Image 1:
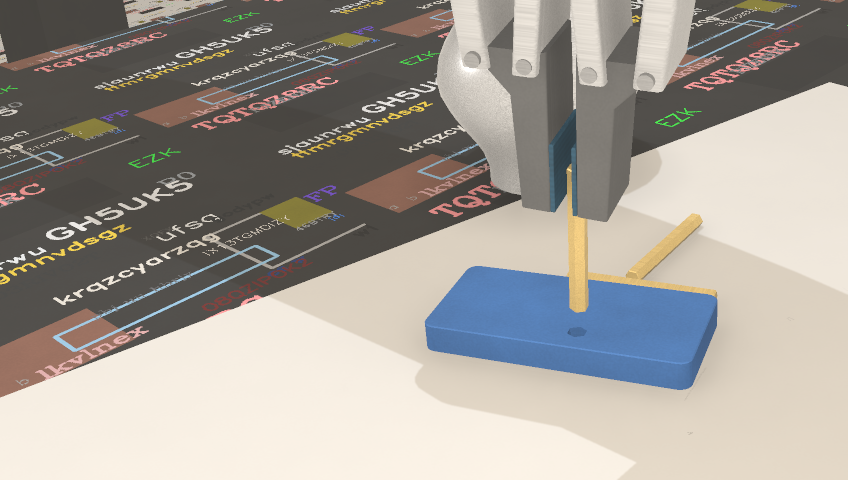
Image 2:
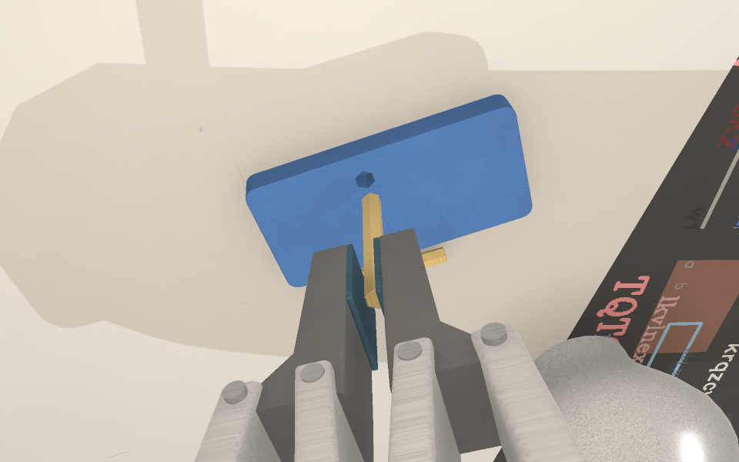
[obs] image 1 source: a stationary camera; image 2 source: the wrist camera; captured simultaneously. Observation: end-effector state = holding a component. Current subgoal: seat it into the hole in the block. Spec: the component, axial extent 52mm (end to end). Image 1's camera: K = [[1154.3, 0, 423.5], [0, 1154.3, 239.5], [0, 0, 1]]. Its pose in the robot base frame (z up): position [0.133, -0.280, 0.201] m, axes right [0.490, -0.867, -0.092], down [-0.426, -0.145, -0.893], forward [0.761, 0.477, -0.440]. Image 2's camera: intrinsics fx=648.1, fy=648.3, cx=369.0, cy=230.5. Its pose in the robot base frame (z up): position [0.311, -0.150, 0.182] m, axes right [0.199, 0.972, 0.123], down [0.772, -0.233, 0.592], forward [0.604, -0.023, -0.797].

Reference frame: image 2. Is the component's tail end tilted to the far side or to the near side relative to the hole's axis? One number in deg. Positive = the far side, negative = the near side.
-8
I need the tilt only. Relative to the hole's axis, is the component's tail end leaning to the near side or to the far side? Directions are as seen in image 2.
near side
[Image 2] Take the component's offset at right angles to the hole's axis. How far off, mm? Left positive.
-1 mm
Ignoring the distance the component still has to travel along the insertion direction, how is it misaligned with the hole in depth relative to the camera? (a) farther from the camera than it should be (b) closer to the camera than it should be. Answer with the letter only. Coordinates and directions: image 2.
a
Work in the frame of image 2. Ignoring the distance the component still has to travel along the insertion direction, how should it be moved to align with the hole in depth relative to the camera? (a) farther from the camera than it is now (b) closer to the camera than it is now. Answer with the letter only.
b
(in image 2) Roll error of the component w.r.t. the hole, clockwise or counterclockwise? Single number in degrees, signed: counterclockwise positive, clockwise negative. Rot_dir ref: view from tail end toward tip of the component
-2
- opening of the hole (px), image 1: (577, 331)
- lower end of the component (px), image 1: (579, 307)
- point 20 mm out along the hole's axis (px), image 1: (574, 276)
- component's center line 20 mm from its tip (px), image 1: (578, 256)
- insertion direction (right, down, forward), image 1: [0.09, 0.89, 0.44]
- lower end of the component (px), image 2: (371, 200)
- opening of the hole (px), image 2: (364, 179)
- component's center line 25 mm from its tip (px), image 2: (373, 241)
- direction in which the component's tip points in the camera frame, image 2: [-0.02, -0.50, 0.87]
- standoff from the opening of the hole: 7 mm
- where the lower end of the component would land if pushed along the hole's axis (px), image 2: (368, 188)
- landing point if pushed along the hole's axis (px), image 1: (579, 326)
